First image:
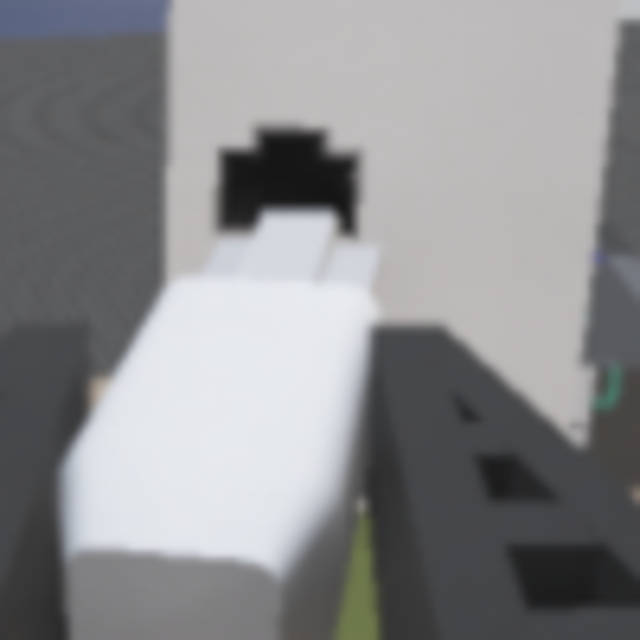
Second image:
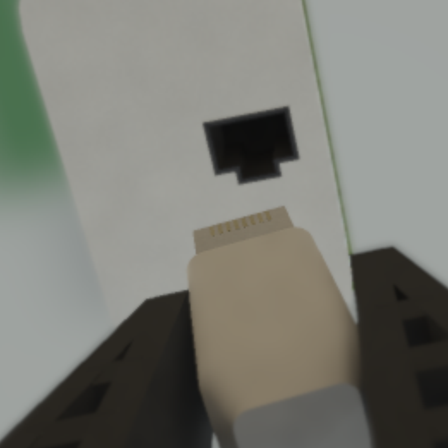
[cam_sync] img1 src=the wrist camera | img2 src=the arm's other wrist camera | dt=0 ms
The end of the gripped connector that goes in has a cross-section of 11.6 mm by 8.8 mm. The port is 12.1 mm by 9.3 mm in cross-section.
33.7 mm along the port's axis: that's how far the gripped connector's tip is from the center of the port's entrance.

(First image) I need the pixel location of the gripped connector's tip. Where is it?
(300, 284)
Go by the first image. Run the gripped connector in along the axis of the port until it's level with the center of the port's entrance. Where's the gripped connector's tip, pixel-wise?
(290, 153)
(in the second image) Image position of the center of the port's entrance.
(251, 141)
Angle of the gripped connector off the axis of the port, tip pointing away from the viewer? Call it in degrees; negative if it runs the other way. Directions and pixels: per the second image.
3
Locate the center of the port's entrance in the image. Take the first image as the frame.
(288, 192)
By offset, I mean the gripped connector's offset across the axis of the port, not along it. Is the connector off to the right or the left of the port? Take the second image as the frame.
It's off to the right.
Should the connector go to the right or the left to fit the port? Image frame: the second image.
It should go to the left.
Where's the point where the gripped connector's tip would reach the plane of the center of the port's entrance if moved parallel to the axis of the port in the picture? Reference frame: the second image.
(256, 164)
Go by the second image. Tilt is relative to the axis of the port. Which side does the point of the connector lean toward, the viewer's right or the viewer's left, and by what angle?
The viewer's left, 8°
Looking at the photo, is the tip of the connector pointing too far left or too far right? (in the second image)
It's pointing too far left.
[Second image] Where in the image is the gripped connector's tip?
(245, 241)
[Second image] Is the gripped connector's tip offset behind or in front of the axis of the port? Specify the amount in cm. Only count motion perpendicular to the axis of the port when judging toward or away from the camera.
Behind, 0.36 cm
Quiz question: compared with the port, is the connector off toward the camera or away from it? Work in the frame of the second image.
Away from it
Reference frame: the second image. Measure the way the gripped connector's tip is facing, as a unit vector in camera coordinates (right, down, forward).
[-0.15, -0.36, 0.92]
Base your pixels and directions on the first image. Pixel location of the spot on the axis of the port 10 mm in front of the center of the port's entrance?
(290, 227)
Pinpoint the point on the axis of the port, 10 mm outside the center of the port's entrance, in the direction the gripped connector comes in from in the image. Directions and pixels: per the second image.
(248, 159)
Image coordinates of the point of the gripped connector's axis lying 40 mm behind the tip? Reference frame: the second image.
(293, 402)
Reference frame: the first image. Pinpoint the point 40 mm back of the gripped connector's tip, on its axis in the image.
(198, 563)
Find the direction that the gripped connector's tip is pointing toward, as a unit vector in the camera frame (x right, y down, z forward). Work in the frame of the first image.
[0.15, -0.37, 0.92]
